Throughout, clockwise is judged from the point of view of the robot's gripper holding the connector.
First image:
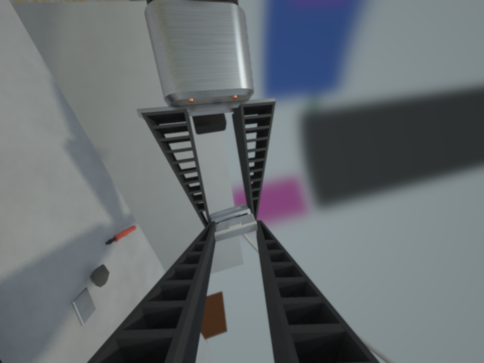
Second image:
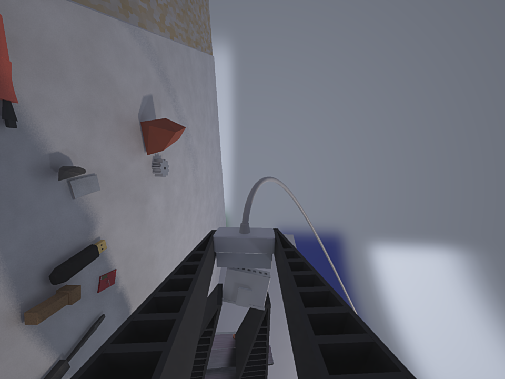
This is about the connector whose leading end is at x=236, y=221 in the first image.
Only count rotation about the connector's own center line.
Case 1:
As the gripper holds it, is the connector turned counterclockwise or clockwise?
counterclockwise
